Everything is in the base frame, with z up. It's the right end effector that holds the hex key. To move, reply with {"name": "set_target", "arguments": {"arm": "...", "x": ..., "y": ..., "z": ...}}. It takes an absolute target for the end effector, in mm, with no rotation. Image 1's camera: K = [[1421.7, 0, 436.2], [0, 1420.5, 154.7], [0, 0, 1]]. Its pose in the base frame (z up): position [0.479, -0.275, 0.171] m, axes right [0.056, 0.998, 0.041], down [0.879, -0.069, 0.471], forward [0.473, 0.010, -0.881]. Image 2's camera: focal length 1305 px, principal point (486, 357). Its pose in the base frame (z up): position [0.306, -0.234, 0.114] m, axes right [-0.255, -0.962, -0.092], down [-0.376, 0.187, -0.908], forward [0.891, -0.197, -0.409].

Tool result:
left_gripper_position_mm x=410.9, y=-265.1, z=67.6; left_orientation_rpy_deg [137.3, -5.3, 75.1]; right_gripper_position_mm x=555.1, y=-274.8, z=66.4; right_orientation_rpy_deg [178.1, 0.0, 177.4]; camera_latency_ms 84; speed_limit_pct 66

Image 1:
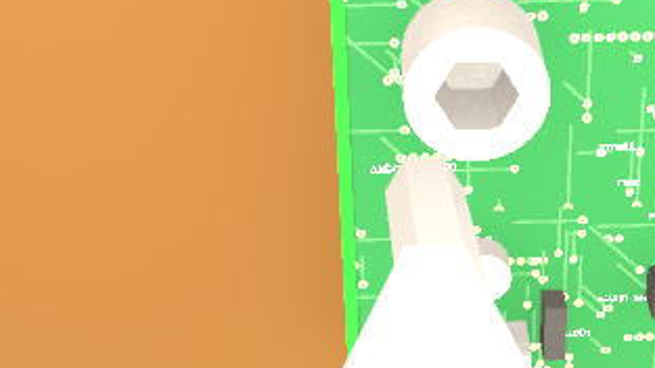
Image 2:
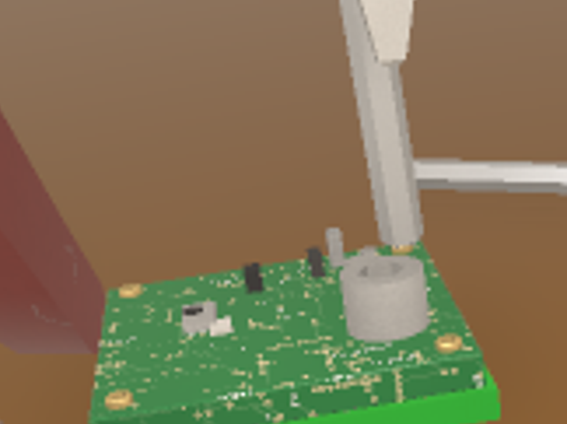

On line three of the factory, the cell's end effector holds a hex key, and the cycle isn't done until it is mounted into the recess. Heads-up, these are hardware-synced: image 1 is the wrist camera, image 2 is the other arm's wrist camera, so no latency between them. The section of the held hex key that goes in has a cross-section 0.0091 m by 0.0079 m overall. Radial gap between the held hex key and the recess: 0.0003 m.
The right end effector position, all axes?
x=555.1, y=-274.8, z=66.4

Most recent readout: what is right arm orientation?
[178.1, 0.0, 177.4]

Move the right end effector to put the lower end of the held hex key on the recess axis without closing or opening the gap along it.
{"name": "set_target", "arguments": {"arm": "right", "x": 544.6, "y": -268.1, "z": 66.4}}
